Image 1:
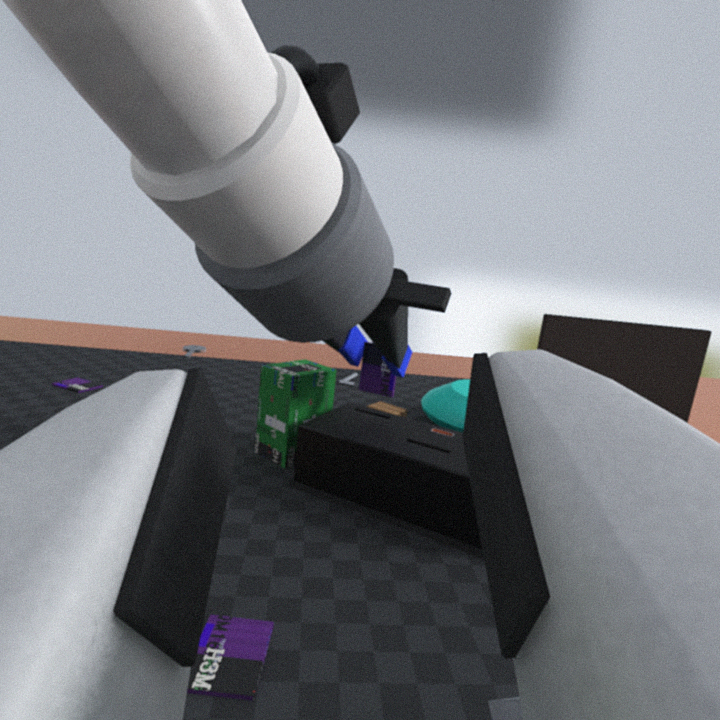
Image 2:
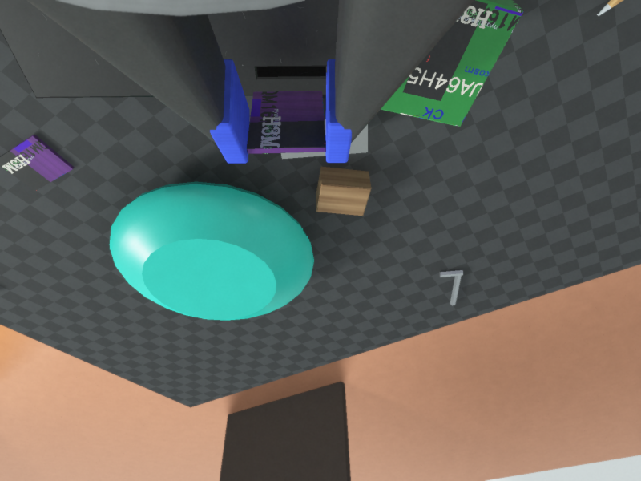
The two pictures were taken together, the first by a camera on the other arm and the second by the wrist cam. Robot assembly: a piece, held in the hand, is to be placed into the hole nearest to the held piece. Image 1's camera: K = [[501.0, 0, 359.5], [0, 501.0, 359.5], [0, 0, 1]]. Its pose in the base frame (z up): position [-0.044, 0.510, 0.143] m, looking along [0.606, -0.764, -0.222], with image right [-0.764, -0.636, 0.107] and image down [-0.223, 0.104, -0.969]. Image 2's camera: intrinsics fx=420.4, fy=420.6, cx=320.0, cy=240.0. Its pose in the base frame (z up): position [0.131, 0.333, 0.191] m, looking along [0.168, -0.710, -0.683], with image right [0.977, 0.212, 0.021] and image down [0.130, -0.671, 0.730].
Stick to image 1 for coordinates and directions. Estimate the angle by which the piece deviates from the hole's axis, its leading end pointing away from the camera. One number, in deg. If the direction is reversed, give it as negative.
-3
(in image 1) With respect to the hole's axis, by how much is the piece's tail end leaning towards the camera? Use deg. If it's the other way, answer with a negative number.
-3
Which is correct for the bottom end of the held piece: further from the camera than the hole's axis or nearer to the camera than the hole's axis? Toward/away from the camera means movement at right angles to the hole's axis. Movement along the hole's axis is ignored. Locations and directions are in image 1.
Further
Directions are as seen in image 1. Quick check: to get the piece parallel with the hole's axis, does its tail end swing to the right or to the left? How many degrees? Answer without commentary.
0°
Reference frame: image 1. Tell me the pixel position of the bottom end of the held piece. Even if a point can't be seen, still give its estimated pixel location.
[375, 393]
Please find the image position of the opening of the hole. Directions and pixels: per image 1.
[370, 412]
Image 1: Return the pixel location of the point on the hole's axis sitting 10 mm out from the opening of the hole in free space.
[372, 398]
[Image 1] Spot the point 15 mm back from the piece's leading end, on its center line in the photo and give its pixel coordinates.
[378, 370]
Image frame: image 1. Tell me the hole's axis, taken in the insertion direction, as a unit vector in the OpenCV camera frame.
[-0.11, 0.97, 0.22]
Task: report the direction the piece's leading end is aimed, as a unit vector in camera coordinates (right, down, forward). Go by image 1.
[-0.11, 0.98, 0.17]
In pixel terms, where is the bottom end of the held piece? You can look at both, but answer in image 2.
[288, 93]
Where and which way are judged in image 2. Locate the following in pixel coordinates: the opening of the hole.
[291, 72]
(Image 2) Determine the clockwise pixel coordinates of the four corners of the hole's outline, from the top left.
[256, 67], [326, 67], [326, 77], [257, 77]
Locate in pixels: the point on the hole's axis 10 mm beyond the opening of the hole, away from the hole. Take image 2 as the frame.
[291, 85]
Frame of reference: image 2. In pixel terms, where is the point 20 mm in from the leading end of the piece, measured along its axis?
[287, 127]
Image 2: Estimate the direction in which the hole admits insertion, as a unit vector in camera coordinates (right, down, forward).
[-0.02, -0.73, 0.68]
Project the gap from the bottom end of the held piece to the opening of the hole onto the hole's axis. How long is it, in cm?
1.29 cm
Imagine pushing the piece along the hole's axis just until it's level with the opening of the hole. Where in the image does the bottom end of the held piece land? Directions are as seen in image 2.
[289, 76]
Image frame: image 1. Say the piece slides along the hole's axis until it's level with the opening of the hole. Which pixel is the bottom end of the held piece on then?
[373, 412]
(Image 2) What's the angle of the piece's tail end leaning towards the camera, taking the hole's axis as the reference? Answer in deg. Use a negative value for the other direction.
-3
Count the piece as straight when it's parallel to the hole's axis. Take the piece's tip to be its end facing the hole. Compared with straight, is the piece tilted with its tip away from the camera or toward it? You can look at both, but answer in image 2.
It's tilted with its tip toward the camera.
